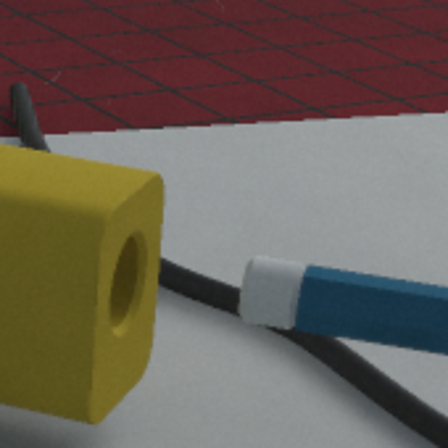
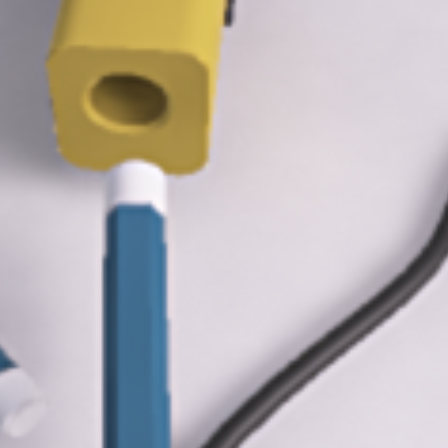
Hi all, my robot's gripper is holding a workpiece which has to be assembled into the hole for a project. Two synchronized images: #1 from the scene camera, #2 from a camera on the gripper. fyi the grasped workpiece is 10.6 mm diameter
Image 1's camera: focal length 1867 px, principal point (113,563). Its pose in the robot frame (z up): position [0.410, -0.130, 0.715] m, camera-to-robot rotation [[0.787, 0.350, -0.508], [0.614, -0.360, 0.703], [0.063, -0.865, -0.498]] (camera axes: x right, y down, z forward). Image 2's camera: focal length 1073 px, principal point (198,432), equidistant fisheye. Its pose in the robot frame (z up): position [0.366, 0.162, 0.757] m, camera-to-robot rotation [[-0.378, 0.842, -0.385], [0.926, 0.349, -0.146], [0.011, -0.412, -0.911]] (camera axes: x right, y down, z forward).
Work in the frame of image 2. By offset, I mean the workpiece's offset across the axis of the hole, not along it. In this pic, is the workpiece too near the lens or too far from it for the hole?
Too near
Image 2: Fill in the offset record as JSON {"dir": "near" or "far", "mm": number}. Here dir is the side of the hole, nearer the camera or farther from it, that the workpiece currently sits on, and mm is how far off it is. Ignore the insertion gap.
{"dir": "near", "mm": 2.1}
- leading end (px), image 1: (244,288)
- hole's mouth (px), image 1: (128,283)
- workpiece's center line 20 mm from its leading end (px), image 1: (369,308)
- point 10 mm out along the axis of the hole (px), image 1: (187,295)
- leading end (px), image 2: (134,176)
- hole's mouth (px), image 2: (127,104)
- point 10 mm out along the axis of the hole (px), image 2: (120,144)
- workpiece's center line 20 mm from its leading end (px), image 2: (135,271)
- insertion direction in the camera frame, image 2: [0.09, -0.91, 0.41]
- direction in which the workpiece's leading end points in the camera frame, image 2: [-0.04, -0.92, 0.40]
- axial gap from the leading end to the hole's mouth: 18.3 mm
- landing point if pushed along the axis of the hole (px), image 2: (146,100)
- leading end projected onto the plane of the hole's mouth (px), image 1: (137,266)
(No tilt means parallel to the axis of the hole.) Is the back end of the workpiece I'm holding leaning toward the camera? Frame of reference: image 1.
No.
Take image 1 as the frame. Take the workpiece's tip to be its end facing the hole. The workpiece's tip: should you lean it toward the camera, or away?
away
